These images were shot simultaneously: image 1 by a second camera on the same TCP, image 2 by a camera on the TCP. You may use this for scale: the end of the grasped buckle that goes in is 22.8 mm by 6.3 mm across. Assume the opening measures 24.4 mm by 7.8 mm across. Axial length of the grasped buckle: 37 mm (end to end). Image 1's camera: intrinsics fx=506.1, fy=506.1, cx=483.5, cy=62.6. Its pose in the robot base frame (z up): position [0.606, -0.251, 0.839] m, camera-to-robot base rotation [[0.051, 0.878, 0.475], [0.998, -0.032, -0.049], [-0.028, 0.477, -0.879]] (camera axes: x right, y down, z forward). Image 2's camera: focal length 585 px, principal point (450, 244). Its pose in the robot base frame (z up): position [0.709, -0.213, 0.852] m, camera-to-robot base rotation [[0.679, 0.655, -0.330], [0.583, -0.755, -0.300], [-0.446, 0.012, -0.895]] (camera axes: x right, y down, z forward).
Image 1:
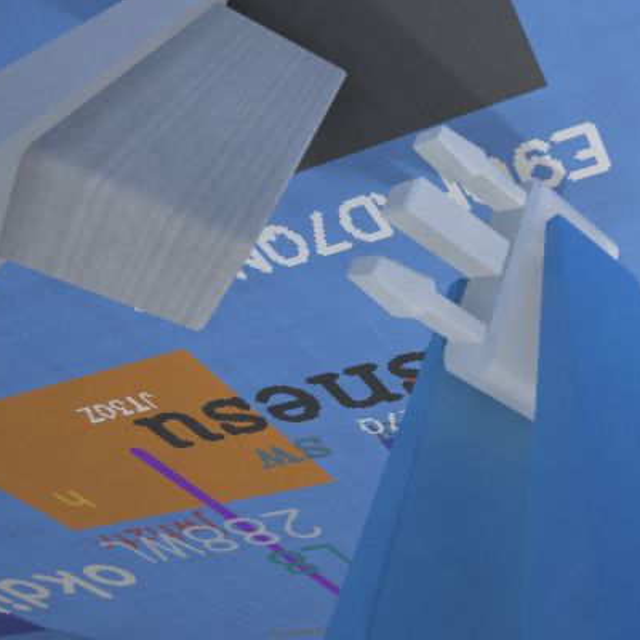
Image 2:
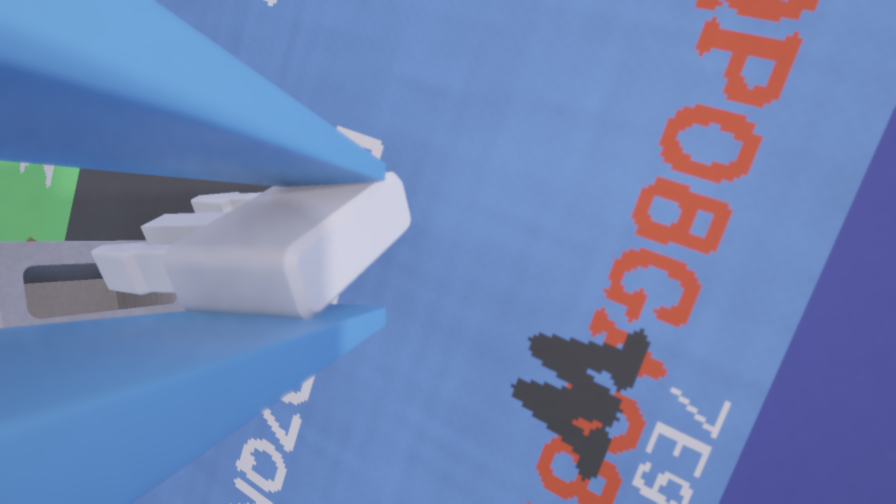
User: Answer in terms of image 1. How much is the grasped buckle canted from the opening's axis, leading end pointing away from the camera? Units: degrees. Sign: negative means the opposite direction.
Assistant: -10
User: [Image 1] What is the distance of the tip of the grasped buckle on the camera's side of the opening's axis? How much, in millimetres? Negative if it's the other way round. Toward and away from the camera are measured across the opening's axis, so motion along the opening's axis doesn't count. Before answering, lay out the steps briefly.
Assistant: Image 1: leading end at (398, 194), opening at (287, 179)
Image 2: leading end at (158, 239), opening at (108, 286)
Let g be the gap along the axis, d the offset away from image 1's camera, and s the offset downward in image 1
s ≈ -4.0 mm
In image 1 it looks 12.5 mm out along the axis: 1.0 g - 0.03 d = 12.5
In image 2 it looks -4.6 mm across the axis (down is positive): 0.84 d + 0.55 s = -4.6
Solving: g = 12.4 mm, d = -2.9 mm
Answer: 2.9
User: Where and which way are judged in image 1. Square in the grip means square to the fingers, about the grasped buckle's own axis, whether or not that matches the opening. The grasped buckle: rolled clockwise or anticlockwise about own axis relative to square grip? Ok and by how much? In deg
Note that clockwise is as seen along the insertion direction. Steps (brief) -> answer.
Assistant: Across its leading end, its midline runs from (358, 275) to (430, 129)
Square in the fingers, that would run from (383, 264) to (409, 142)
So it's rolled about 26° anticlockwise
Answer: 26° anticlockwise
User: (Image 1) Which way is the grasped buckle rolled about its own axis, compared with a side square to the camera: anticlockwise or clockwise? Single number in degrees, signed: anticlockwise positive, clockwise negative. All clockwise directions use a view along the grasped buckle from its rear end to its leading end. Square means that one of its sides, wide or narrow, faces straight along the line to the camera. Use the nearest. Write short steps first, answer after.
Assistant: Across its leading end, its midline runs from (358, 275) to (430, 129)
Square to the camera, that would run from (344, 269) to (446, 126)
So it's rolled about 24° clockwise
Answer: -24
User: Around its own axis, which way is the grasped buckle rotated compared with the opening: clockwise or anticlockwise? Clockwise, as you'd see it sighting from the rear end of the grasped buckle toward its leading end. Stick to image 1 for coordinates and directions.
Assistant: Anticlockwise
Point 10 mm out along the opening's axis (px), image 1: (361, 214)
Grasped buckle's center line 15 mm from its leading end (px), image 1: (482, 255)
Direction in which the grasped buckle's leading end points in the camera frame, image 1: [-0.69, -0.63, -0.35]
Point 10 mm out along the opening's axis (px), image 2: (149, 273)
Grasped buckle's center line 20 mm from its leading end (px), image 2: (259, 238)
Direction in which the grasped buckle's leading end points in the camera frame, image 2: [-0.90, 0.00, 0.43]
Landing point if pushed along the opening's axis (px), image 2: (108, 256)
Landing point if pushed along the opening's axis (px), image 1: (305, 149)
